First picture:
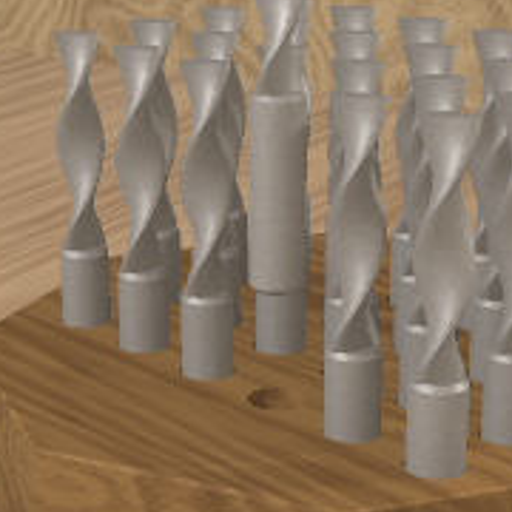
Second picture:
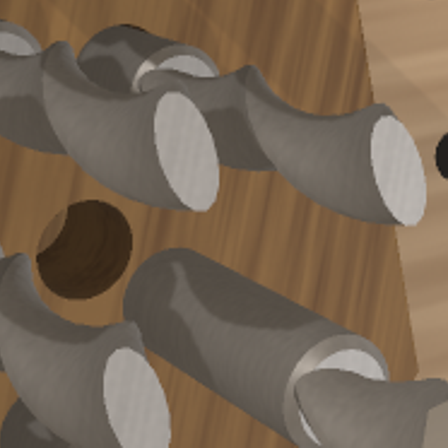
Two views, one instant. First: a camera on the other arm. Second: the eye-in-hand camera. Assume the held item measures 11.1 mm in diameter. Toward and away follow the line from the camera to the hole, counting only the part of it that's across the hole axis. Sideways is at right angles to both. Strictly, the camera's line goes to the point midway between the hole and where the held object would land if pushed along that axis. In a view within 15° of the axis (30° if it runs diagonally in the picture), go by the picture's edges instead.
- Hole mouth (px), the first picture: (276, 398)
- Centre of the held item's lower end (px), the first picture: (277, 288)
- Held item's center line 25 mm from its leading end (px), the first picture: (277, 165)
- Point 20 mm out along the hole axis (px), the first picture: (277, 306)
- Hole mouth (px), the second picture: (85, 249)
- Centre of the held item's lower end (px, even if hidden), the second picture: (166, 296)
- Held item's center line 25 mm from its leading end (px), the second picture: (271, 356)
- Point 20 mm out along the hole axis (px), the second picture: (152, 288)
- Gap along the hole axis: 23.8 mm
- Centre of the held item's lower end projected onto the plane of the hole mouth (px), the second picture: (85, 249)
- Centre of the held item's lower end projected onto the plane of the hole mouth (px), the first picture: (276, 399)
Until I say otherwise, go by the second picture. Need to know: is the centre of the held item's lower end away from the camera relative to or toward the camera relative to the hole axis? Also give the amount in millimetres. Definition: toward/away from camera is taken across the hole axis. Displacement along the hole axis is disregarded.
0.0 mm
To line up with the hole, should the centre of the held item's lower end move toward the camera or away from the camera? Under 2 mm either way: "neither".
neither
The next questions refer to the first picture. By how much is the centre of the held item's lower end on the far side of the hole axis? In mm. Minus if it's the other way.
-0.1
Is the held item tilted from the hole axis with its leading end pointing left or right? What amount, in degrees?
0°
